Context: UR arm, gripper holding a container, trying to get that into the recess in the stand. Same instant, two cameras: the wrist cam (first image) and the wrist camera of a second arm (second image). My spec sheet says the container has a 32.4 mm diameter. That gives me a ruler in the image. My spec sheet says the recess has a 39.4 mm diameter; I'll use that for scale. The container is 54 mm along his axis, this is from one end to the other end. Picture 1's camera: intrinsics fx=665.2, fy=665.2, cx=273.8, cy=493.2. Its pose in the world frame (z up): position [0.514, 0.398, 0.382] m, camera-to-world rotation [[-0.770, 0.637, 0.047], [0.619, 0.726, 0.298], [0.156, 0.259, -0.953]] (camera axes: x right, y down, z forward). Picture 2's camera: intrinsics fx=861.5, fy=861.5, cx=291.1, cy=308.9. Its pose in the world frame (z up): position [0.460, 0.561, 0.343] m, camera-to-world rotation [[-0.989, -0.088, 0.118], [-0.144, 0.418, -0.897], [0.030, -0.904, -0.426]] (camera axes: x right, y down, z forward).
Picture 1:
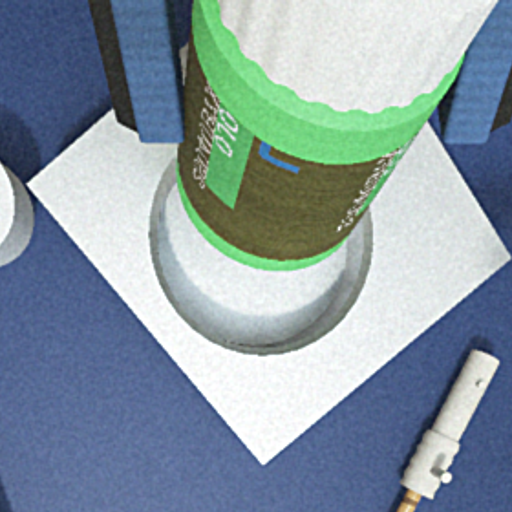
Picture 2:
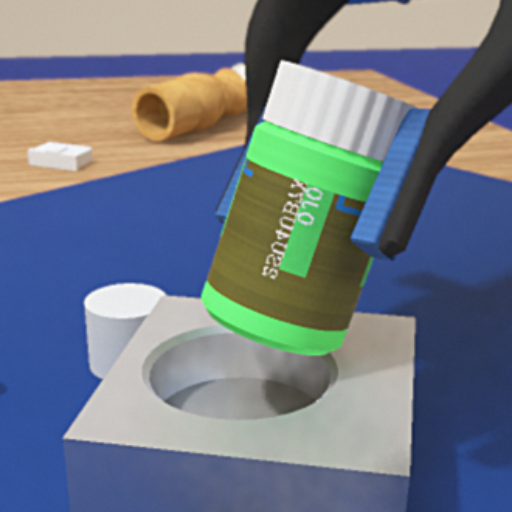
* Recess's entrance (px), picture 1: (263, 240)
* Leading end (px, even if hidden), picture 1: (269, 186)
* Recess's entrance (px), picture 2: (240, 367)
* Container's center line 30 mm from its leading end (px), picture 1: (314, 61)

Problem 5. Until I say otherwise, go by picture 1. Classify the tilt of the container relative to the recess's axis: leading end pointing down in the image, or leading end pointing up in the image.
Down

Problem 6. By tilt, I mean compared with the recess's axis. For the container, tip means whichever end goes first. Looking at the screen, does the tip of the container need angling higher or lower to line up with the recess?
Higher

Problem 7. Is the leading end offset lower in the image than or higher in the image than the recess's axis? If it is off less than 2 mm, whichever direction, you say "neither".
Higher
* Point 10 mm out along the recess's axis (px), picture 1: (272, 234)
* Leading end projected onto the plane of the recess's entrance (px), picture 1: (263, 193)
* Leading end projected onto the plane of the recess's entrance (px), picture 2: (268, 355)
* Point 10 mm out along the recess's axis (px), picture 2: (240, 325)

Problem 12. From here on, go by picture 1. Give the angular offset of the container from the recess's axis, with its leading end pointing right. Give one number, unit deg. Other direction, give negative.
-3

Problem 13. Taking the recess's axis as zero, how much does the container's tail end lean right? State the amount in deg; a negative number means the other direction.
+3
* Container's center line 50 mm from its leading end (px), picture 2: (344, 106)
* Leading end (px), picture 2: (269, 328)

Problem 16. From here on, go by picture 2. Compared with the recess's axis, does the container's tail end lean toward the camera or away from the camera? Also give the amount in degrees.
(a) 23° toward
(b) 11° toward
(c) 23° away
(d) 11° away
d

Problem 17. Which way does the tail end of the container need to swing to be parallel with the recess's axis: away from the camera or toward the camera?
Toward
